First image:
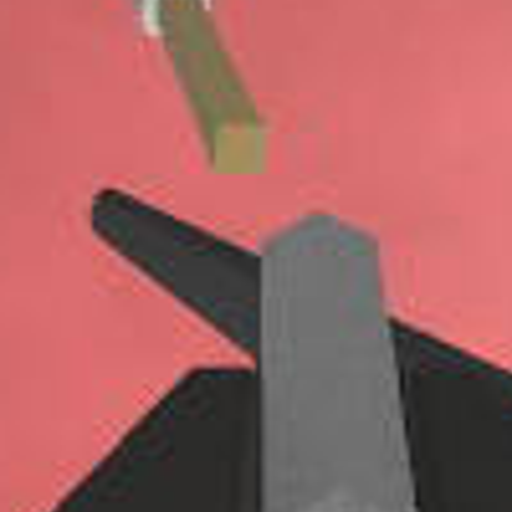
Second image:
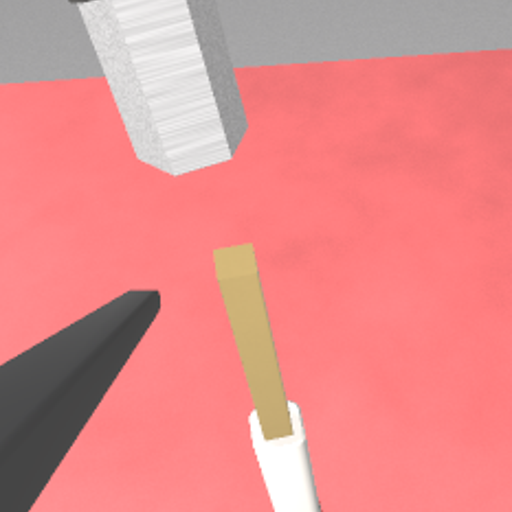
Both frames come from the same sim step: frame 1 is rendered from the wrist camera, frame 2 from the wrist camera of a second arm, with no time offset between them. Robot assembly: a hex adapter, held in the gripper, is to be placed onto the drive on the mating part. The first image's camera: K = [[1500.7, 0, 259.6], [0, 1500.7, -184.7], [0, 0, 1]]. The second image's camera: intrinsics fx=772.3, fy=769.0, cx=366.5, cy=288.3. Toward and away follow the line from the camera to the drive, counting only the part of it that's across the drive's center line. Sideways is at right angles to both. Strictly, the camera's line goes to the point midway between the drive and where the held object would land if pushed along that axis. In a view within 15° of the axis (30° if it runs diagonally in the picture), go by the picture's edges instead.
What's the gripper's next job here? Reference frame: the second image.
Tilt the hex adapter's back end 3° right and 11° toward the camera, pivoting on its leading end. Roll it 8° clockwise, as seen from its back end. Shift the hex adapter 0.1 cm right and 0.4 cm away from the camera. Then guide it straight on.
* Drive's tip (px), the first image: [240, 150]
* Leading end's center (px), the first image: [320, 267]
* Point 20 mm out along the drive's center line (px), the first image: [272, 223]
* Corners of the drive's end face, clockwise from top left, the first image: [217, 126], [267, 126], [262, 173], [213, 173]
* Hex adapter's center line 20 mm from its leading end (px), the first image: [328, 380]
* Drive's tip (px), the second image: [235, 261]
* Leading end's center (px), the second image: [194, 144]
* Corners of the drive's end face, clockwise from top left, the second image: [213, 249], [252, 242], [257, 272], [217, 280]
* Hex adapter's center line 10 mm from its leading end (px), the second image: [171, 72]
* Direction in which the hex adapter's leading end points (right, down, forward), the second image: [0.12, 0.72, 0.68]
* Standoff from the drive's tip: 2.8 cm
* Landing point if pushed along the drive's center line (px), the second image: [231, 280]
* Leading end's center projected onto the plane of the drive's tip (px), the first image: [267, 157]
